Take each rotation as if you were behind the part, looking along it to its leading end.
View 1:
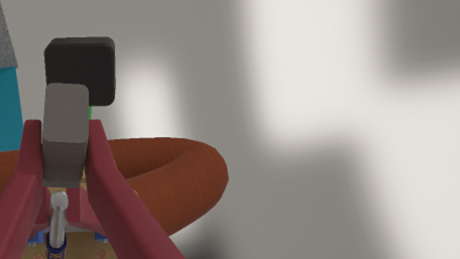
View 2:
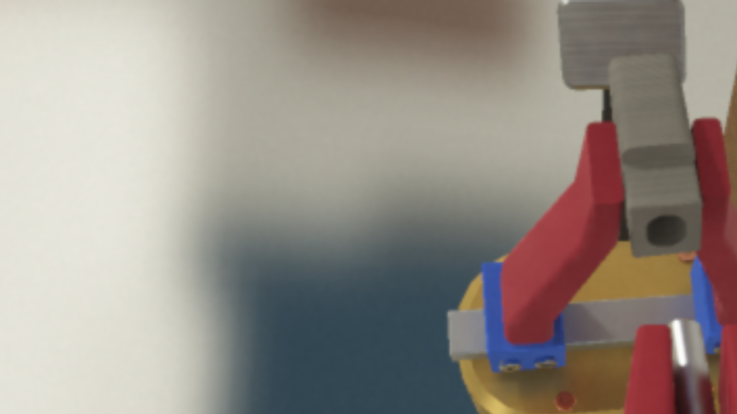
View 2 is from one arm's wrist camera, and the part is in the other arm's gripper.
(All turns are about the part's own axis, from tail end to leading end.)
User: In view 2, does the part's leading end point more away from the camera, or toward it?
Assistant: toward
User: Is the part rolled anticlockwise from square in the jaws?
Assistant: no
